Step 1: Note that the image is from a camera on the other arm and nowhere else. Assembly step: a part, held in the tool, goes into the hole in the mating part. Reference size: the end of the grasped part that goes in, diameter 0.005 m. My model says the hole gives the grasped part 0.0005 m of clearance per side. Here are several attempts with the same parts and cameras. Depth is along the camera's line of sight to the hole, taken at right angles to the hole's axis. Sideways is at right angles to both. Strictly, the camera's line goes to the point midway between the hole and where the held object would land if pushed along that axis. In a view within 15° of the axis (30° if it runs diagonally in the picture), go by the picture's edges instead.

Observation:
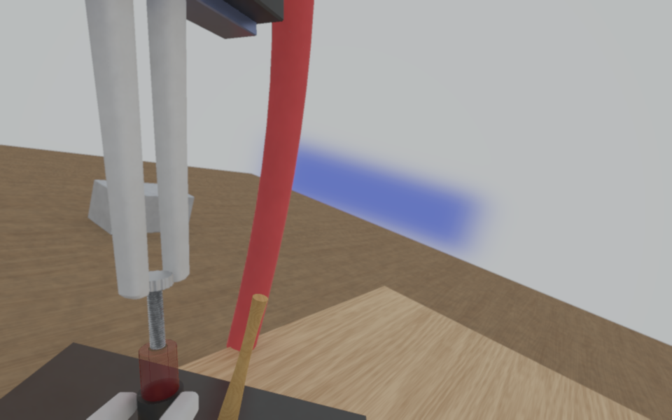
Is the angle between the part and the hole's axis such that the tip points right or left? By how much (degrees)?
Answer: 0.0°
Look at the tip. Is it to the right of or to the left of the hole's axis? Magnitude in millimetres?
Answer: 0.0 mm
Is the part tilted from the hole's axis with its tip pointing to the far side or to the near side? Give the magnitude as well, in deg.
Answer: 0.0°

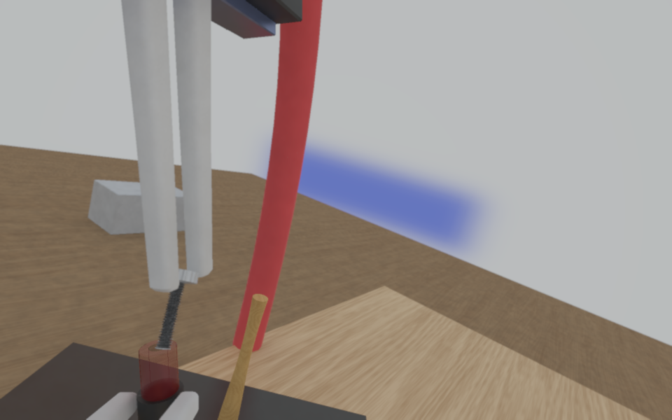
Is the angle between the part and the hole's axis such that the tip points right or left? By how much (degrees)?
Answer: left, 16.4°
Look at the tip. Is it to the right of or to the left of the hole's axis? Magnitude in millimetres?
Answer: right, 1.5 mm
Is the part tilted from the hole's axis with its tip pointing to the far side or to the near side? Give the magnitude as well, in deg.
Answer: near side, 21.8°

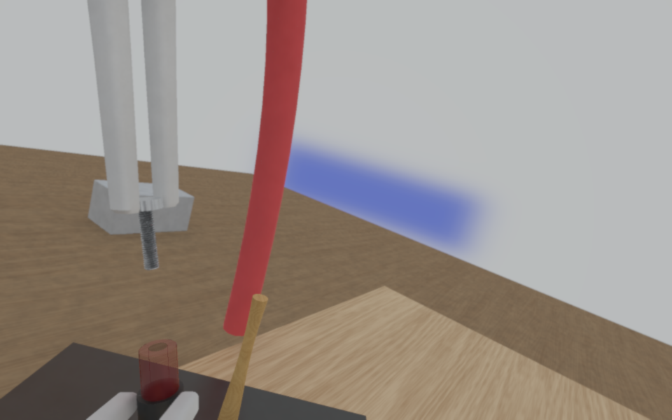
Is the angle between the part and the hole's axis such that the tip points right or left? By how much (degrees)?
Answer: right, 2.8°
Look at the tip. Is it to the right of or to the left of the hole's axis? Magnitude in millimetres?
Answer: left, 0.4 mm
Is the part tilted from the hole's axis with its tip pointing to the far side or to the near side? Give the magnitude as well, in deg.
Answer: far side, 0.6°
